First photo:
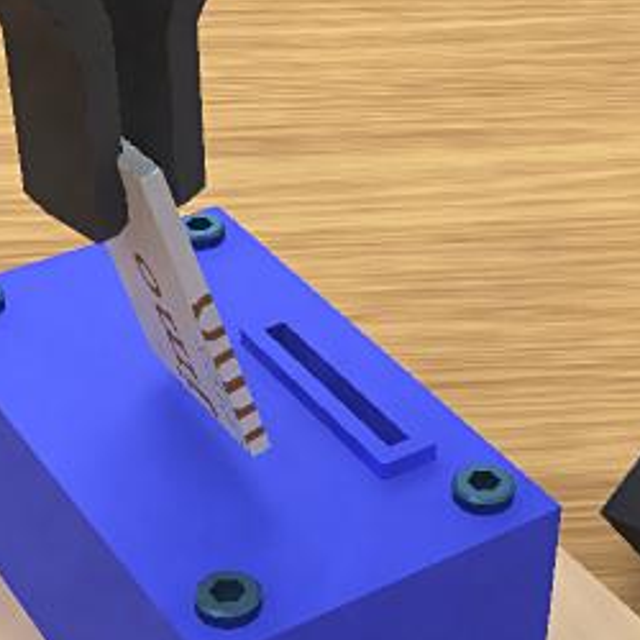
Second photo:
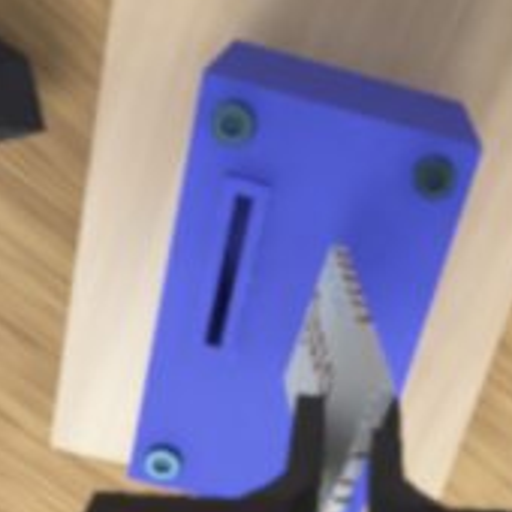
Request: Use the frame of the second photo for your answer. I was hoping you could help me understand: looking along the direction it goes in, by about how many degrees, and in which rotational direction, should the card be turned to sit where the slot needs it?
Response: 3° counterclockwise
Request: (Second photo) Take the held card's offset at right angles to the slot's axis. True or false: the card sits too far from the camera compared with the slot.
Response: True
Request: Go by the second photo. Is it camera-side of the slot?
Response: No.
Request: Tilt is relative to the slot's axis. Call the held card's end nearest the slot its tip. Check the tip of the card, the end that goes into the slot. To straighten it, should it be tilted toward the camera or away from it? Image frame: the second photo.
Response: Away from it
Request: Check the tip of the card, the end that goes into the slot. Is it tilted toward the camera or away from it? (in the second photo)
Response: Toward the camera
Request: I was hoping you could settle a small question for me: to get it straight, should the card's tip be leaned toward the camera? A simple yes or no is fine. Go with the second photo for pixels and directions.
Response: No
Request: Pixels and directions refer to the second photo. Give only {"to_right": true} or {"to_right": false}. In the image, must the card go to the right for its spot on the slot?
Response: {"to_right": false}
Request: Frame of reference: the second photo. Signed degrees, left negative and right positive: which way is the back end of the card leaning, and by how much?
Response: +14°
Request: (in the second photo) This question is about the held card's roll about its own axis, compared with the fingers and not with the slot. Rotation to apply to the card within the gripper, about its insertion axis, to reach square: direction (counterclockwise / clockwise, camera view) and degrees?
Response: counterclockwise, 16°
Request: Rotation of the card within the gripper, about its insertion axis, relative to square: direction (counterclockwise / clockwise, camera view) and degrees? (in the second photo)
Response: clockwise, 16°
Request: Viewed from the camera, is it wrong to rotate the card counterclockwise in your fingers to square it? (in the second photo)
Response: No
